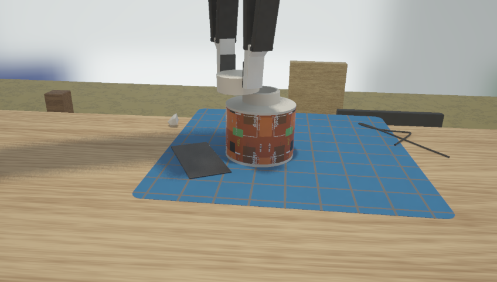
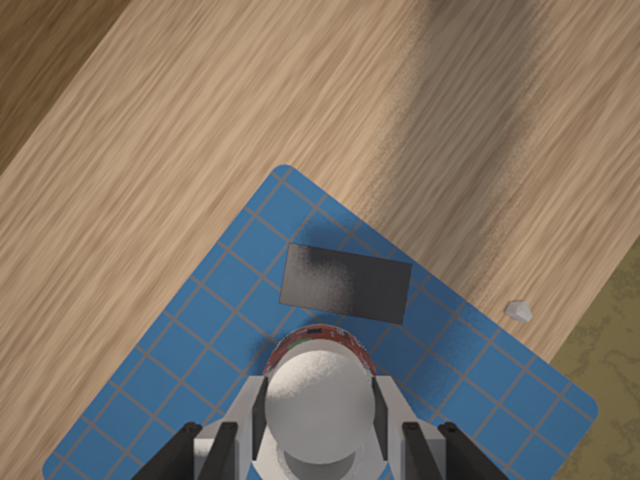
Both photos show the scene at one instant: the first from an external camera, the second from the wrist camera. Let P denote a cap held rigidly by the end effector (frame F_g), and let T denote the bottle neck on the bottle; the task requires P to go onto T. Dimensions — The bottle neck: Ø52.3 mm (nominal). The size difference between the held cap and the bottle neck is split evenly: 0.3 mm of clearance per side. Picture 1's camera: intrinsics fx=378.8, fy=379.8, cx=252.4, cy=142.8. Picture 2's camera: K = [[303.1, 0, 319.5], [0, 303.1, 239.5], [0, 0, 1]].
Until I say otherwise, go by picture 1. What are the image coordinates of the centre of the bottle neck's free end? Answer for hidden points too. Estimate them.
(261, 89)
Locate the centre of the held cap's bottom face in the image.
(238, 89)
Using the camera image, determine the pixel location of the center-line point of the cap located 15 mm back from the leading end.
(238, 78)
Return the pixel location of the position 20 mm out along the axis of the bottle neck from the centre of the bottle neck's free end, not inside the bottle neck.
(261, 75)
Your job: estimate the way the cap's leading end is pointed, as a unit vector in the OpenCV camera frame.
[0.00, 0.93, 0.38]
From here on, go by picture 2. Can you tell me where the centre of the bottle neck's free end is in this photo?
(319, 449)
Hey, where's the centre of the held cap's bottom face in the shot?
(319, 388)
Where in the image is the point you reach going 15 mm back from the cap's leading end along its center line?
(319, 400)
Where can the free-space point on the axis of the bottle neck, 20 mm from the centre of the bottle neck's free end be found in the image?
(319, 474)
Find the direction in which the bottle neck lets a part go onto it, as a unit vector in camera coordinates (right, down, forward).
[0.00, 0.02, 1.00]
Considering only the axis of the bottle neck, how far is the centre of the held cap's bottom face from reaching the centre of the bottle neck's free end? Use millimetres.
3 mm
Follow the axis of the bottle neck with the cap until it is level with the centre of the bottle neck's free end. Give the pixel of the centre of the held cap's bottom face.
(319, 385)
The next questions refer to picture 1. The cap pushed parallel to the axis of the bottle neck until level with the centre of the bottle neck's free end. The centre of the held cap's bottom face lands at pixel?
(238, 92)
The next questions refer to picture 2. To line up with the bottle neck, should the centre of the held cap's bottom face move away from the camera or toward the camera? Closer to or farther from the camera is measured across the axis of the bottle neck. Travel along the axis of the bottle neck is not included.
Away
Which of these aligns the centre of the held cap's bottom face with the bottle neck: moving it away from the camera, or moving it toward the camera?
Away
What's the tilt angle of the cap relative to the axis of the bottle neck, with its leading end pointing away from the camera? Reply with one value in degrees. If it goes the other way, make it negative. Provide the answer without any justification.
2
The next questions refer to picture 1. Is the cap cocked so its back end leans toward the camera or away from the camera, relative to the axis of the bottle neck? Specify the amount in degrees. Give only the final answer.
Toward, 1 degree
